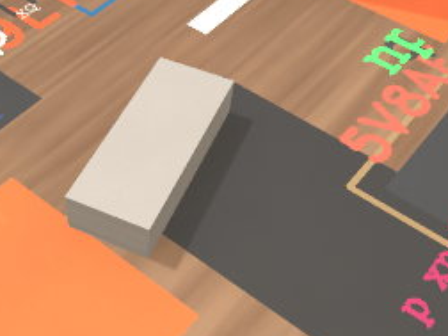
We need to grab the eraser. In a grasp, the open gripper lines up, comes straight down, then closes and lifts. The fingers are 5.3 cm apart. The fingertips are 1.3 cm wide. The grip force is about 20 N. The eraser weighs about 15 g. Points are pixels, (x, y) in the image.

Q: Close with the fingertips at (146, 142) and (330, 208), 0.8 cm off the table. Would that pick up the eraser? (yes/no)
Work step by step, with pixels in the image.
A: Way in: a finger hits the eraser at (131, 144).
Answer: no
